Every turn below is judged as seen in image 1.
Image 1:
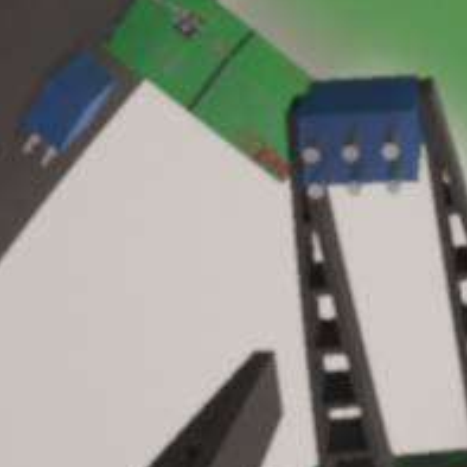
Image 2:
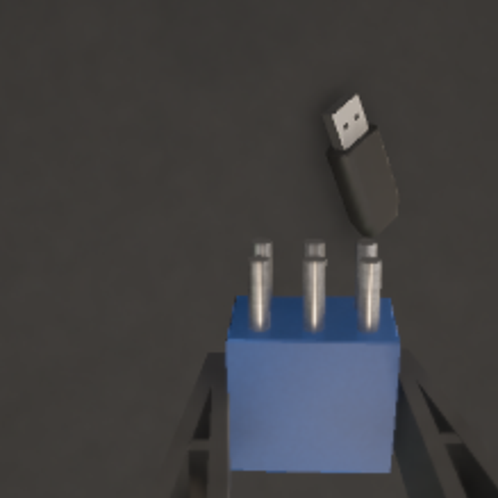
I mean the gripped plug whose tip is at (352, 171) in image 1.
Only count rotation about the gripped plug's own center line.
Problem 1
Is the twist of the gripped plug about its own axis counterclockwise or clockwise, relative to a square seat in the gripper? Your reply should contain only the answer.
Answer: Clockwise
